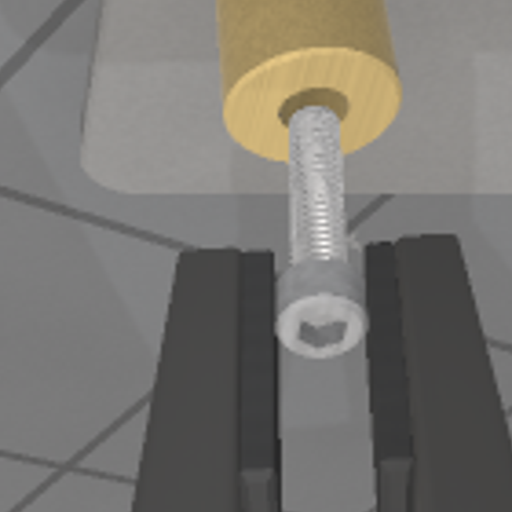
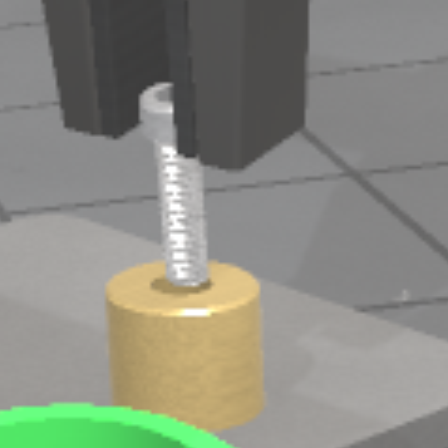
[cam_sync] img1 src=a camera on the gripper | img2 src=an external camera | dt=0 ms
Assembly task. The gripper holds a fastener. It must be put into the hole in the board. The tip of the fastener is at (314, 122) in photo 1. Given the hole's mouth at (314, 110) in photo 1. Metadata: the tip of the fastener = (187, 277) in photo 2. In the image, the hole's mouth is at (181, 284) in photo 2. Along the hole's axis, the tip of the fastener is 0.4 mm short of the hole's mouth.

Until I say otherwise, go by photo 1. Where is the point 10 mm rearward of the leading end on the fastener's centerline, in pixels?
(318, 225)

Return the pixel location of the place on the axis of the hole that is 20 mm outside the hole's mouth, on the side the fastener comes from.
(345, 356)

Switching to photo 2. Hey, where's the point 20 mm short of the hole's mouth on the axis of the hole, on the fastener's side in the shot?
(170, 76)

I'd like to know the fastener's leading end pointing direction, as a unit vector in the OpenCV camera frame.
[0.15, 0.92, 0.37]

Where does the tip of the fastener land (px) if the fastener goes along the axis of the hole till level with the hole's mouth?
(187, 281)

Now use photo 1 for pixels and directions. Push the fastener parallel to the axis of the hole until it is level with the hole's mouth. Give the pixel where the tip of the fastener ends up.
(313, 117)

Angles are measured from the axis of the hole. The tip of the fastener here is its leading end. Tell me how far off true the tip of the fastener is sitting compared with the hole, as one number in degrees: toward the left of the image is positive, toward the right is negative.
-4°

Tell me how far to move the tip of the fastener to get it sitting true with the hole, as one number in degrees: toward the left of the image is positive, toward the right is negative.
4°

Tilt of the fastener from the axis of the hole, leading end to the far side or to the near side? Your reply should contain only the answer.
Far side

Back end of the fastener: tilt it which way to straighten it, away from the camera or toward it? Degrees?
Away from the camera, 8°

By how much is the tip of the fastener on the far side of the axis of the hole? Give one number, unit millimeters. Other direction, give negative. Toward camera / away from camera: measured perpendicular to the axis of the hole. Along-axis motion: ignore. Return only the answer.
0.9

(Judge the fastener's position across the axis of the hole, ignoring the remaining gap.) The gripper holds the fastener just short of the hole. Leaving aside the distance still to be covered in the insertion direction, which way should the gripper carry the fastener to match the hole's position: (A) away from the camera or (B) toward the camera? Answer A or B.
B

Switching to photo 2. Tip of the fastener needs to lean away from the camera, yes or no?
No

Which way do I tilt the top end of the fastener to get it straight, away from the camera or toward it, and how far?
Away from the camera, 9 degrees

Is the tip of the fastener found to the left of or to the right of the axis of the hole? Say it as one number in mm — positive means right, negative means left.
0.6
